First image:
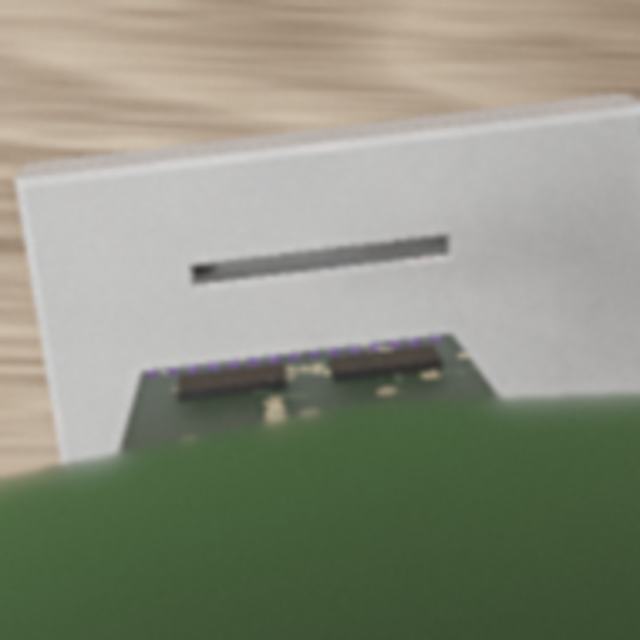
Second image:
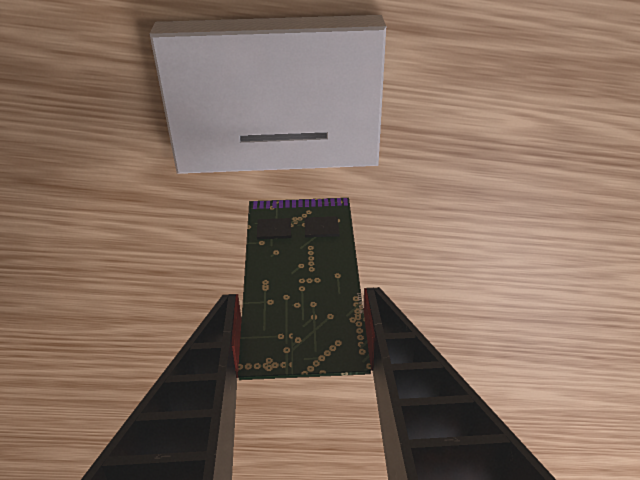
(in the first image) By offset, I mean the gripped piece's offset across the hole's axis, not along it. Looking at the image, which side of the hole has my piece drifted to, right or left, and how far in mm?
Left, 4.6 mm
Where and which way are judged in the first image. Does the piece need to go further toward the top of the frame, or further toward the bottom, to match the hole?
Further toward the top
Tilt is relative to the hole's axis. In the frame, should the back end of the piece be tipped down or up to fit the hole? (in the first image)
down
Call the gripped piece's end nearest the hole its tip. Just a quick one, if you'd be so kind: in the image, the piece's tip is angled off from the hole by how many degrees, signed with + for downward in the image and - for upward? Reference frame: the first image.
+5.2°
